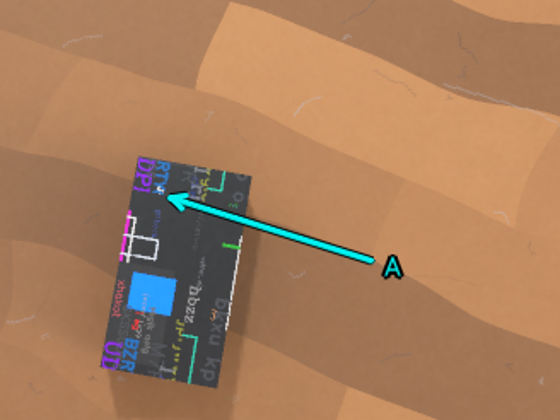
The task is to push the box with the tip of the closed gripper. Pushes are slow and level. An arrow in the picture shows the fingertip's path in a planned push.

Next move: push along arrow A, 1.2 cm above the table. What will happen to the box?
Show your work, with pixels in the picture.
The push goes from (371, 260) to (170, 197).
In the picture, it goes mostly left.
The center of mass is at (175, 269).
The push's line passes above the center of mass.
Pushing left, above the center of mass, turns it counterclockwise.
Answer: It slides, and turns counterclockwise by about 45° (seen from above).
